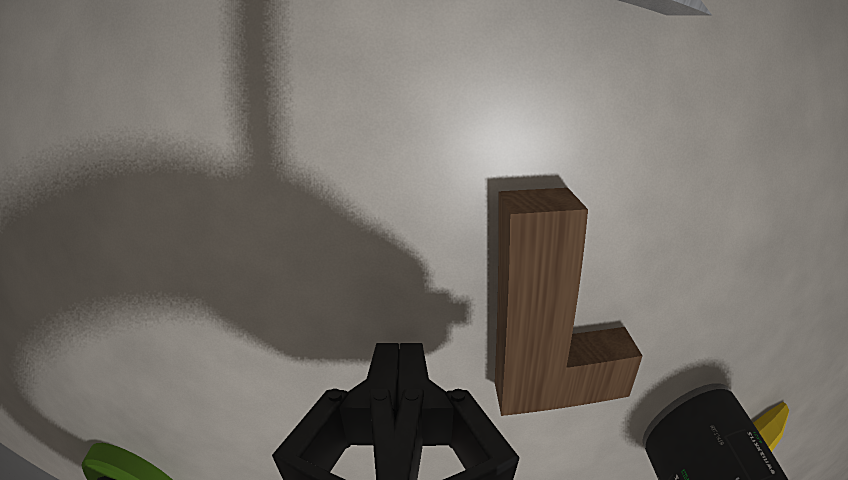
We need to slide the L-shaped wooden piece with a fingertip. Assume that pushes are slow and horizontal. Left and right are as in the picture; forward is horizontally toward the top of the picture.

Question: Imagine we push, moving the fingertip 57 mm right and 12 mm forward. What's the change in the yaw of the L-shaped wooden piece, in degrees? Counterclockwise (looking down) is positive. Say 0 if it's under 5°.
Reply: 0

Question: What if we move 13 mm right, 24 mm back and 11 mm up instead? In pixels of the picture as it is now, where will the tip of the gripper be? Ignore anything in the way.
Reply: (433, 423)
